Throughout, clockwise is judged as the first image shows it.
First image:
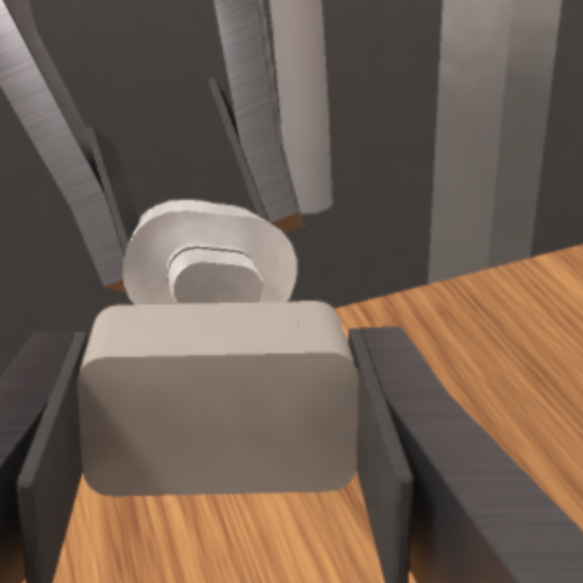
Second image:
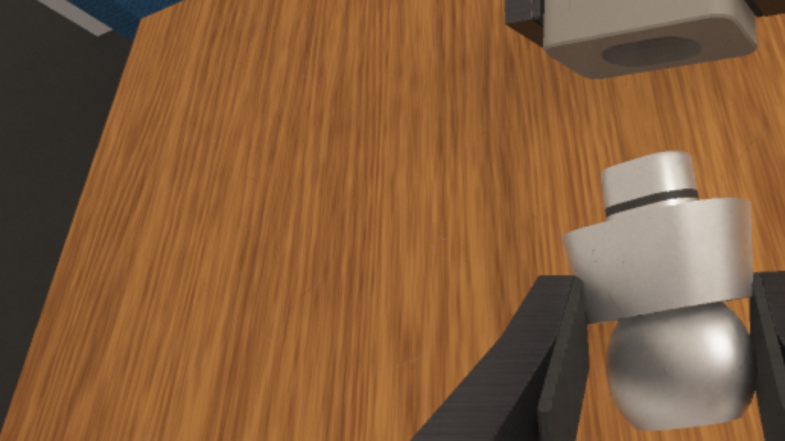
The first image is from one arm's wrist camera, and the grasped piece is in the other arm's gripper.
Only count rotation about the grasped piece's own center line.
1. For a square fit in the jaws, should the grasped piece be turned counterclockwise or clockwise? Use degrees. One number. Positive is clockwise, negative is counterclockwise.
-30
